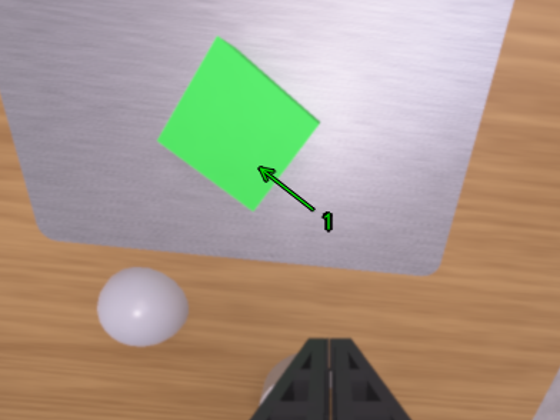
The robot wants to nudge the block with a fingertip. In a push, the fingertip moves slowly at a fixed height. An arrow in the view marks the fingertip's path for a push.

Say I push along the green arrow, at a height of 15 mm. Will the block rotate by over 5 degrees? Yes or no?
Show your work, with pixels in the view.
The push goes from (312, 209) to (260, 168).
In the view, it goes mostly left.
The center of mass is at (244, 130).
The push's line passes below the center of mass.
Pushing left, below the center of mass, turns it clockwise.
Answer: Yes
